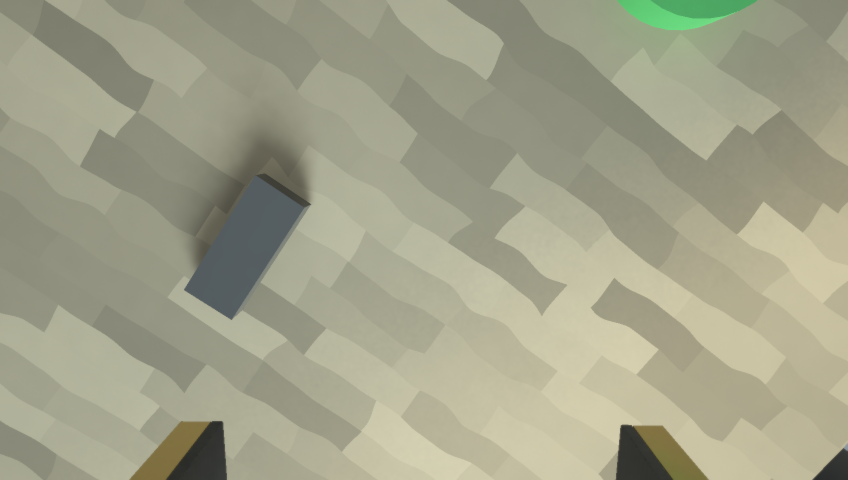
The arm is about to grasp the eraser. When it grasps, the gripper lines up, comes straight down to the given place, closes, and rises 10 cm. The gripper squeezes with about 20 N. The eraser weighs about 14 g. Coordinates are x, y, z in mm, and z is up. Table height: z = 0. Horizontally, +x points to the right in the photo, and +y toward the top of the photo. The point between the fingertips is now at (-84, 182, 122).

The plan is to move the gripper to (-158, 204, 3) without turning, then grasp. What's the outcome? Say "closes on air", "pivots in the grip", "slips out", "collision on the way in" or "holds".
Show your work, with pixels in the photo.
Open fingertips: (158, 246) and (347, 248)
Their height above the table: 3 mm
Way in: clear.
The fingers overlap it by 9 mm from their tips.
Width at the pads: 38 mm
Once gripped, the pads press on it head-on.
Weight: about 14 g
Center of mass: (248, 246), 1 mm horizontally from the middle of where it's gripped
The pads can hold that.
Answer: holds

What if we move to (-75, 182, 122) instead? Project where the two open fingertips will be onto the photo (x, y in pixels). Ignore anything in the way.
(268, 460) and (657, 463)

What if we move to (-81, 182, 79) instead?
(292, 370) and (570, 372)

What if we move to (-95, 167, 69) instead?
(258, 401) and (515, 404)
